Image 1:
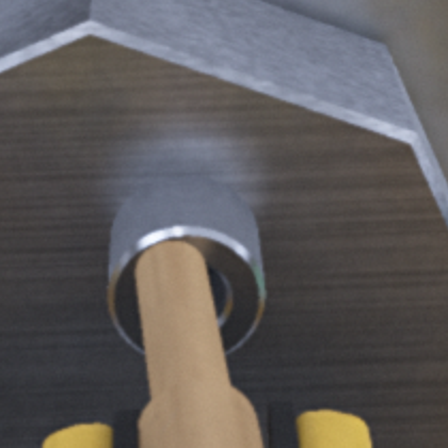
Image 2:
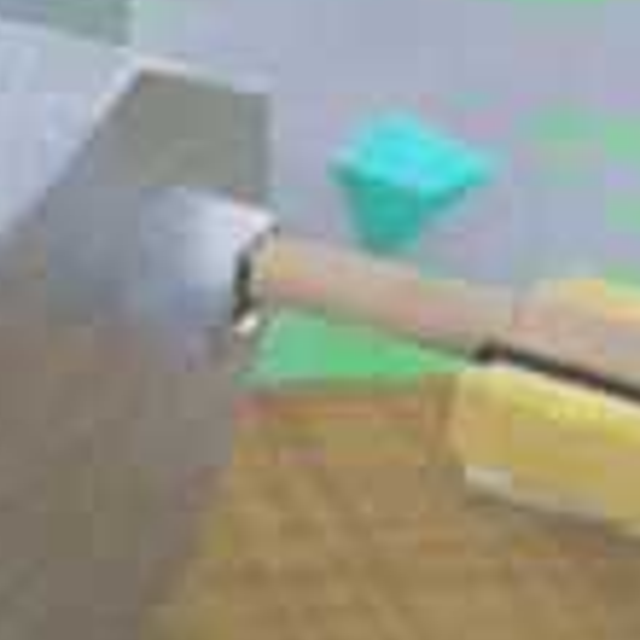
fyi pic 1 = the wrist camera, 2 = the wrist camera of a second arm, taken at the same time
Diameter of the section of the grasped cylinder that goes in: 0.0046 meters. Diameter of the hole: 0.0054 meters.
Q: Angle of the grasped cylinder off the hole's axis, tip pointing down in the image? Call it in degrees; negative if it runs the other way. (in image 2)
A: 2
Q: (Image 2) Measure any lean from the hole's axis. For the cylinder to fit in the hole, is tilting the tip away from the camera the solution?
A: Yes
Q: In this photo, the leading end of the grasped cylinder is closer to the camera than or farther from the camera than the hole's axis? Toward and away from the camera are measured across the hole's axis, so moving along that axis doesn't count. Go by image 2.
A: closer
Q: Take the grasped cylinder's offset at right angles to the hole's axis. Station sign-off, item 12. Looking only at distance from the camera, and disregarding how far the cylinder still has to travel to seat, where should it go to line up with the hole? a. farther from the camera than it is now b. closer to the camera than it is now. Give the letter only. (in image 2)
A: a
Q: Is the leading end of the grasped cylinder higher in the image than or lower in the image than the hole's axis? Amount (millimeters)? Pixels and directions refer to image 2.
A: higher, 1.7 mm
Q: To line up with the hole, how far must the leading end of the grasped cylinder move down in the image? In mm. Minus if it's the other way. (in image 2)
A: 1.7
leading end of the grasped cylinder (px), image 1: x=170, y=269
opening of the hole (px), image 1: x=186, y=299
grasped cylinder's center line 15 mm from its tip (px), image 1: x=192, y=404
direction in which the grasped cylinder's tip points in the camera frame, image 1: [-0.10, -0.32, 0.94]
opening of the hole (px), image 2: x=254, y=290
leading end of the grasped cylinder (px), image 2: x=257, y=264
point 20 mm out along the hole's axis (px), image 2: x=542, y=383
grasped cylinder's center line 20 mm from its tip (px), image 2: x=558, y=348
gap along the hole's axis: 0.3 mm
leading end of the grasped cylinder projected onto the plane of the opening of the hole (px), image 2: x=253, y=263
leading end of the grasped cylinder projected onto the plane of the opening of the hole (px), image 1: x=170, y=267
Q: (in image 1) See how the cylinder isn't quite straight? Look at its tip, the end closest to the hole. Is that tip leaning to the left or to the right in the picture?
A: Left
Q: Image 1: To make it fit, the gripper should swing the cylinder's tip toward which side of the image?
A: Right
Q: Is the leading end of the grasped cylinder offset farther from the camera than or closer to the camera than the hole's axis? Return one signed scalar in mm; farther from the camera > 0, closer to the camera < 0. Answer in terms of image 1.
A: -2.5
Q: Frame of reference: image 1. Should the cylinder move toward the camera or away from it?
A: away
